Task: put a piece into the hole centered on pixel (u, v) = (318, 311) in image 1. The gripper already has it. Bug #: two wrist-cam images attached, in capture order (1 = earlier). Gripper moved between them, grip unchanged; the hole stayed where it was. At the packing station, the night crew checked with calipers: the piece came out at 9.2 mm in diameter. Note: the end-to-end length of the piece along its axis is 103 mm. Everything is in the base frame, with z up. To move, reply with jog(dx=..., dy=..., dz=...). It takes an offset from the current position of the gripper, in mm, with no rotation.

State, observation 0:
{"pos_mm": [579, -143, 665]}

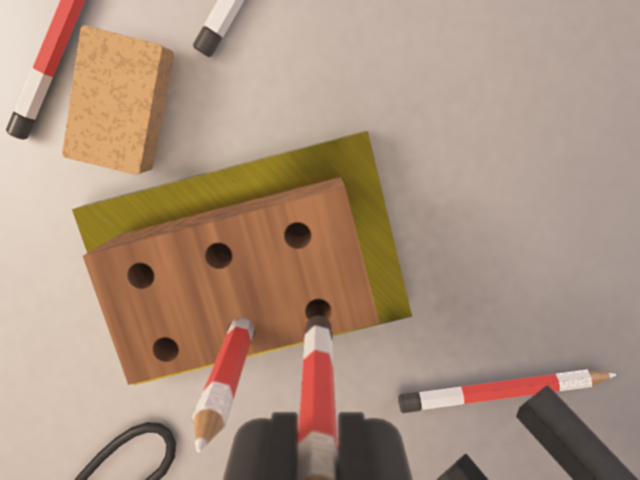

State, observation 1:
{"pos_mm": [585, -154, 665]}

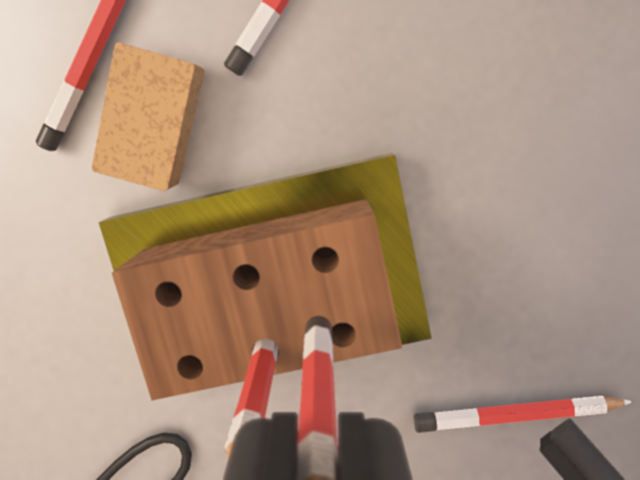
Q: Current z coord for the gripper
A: 665 mm

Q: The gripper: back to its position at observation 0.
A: jog(dx=-6, dy=11, dz=0)

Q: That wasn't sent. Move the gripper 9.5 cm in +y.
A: jog(dx=0, dy=95, dz=0)
